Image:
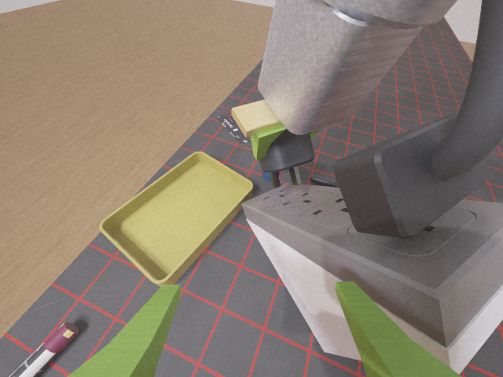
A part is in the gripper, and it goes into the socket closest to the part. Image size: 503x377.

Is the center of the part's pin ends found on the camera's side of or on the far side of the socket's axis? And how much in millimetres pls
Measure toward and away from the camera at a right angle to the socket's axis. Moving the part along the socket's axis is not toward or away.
Unclear from this view: probably between 2 mm to the camera's side and 10 mm to the far side. A closer look or another angle would help.

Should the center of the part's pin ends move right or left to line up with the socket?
right

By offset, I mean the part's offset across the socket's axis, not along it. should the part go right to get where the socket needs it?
yes

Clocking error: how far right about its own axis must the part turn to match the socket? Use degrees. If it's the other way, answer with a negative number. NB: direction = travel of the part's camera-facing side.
-2
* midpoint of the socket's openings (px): (301, 200)
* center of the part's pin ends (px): (292, 184)
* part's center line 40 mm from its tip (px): (282, 141)
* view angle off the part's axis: 78°
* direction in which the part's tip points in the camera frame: [0.26, 0.95, 0.19]
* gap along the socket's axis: 15 mm
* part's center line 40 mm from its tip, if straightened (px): (279, 142)
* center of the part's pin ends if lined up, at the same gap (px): (297, 184)
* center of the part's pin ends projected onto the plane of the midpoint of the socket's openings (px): (296, 199)
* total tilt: 4°
